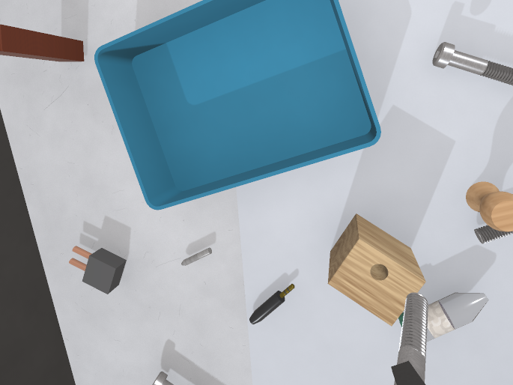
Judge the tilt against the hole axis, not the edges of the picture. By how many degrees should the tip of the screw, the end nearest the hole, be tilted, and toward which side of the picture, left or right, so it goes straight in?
17.0° to the left
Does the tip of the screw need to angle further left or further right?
Further left
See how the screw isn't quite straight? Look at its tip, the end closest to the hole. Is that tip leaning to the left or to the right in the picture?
Right
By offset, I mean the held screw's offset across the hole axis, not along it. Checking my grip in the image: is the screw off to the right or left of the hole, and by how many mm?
Right, 15 mm
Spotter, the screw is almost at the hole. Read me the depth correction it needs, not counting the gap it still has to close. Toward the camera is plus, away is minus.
-3 mm
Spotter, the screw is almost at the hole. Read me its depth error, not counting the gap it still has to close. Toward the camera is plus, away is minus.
+3 mm
